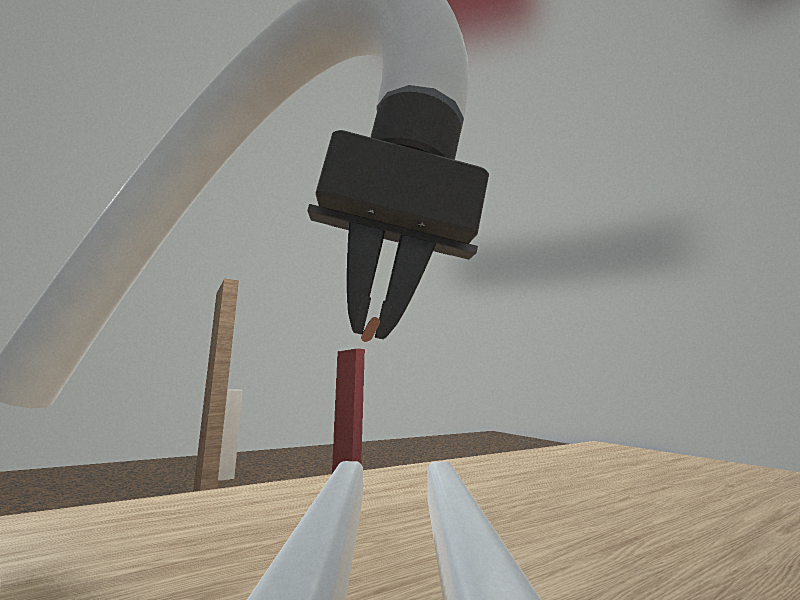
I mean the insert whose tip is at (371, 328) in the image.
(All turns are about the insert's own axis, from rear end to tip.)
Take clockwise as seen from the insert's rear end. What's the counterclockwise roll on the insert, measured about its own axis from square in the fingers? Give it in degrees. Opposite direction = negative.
13

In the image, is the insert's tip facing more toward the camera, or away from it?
Toward
